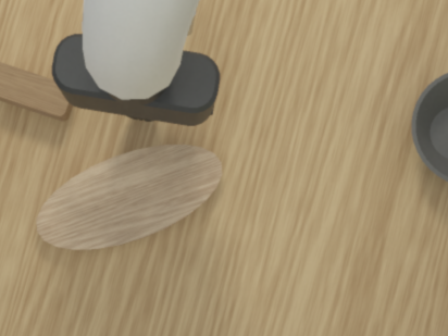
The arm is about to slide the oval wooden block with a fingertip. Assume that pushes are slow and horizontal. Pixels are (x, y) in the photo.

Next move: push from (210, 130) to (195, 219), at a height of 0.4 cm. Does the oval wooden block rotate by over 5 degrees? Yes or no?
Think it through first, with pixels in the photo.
In the photo, it goes mostly down.
The center of mass is at (129, 197).
The push's line passes right of the center of mass.
Pushing down, right of the center of mass, turns it clockwise.
Answer: Yes
